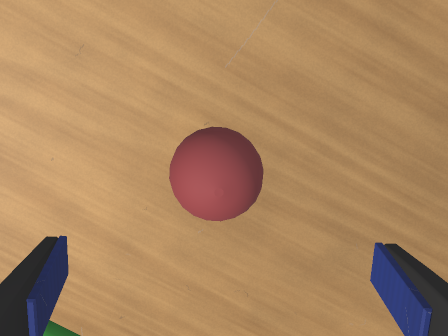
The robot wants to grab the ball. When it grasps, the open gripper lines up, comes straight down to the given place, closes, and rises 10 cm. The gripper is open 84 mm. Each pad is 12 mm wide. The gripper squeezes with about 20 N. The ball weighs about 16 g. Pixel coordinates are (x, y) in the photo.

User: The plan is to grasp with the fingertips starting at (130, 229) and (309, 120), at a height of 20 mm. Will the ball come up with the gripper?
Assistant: Yes.
